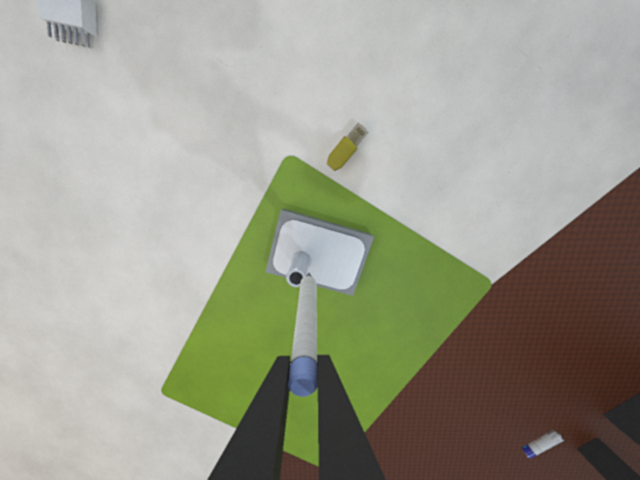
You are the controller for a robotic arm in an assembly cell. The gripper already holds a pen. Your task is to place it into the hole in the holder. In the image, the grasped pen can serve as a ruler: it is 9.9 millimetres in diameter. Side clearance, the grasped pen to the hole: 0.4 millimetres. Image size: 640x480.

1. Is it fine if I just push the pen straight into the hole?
Not yet. Tilt the pen's back end 2.9° left and 2.7° towards the camera, pivoting on its leading end. Shift the pen 8.3 mm left and 9.4 mm away from the camera. Then push it straight in.
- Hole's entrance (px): (296, 278)
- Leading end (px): (309, 273)
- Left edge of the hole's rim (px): (289, 276)
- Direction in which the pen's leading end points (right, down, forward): [-0.02, -0.30, 0.95]
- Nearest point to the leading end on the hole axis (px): (294, 282)
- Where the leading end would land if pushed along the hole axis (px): (309, 269)
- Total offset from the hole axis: 12.6 mm
